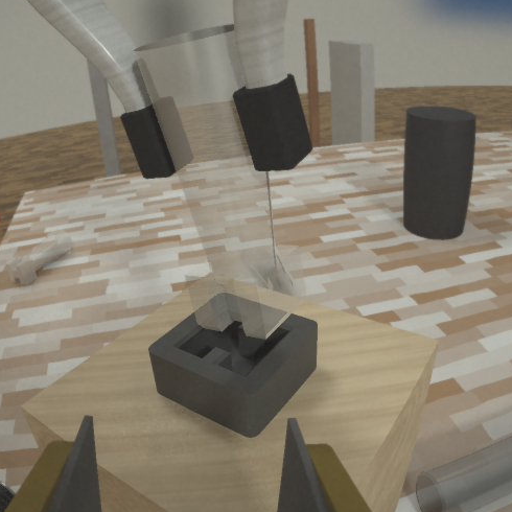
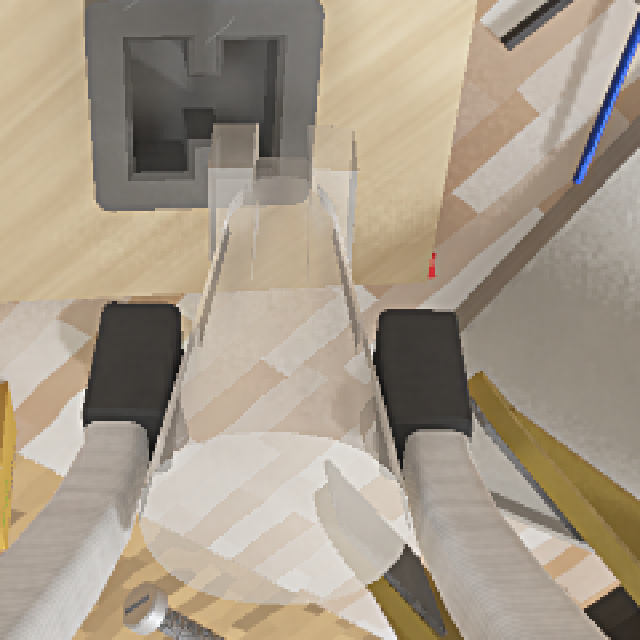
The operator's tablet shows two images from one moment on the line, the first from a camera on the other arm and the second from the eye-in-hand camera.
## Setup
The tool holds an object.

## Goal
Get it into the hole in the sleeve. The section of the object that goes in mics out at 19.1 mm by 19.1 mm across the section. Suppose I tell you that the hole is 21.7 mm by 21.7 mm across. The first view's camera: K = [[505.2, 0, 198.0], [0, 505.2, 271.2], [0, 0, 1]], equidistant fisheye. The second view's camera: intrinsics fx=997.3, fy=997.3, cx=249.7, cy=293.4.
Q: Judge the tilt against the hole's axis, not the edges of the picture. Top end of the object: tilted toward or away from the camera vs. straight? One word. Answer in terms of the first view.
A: away

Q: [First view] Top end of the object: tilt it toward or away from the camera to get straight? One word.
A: toward

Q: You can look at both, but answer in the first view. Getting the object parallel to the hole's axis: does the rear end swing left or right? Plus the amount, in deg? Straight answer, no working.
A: 7° right

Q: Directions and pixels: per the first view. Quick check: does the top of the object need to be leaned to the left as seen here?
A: No.

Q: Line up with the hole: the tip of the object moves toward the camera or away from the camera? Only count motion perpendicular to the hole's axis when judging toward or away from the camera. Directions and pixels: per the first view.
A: Away

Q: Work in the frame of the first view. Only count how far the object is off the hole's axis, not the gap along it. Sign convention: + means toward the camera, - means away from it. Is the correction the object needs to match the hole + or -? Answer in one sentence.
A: The correction is -.

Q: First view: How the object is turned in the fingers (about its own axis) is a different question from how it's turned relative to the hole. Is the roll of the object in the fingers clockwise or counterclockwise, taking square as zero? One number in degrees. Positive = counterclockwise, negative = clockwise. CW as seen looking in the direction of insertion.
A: 0
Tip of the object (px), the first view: (253, 315)
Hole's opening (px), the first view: (234, 336)
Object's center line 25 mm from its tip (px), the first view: (233, 215)
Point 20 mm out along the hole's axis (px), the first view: (228, 271)
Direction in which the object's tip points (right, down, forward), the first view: [0.22, 0.90, 0.37]
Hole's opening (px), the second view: (204, 111)
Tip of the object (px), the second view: (282, 179)
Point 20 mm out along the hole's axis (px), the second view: (218, 178)
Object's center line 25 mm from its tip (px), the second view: (279, 278)
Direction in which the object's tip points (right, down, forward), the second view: [0.04, -0.59, 0.81]
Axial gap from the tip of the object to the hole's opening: 13 mm
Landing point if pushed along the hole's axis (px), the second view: (269, 136)
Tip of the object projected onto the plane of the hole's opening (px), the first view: (256, 358)
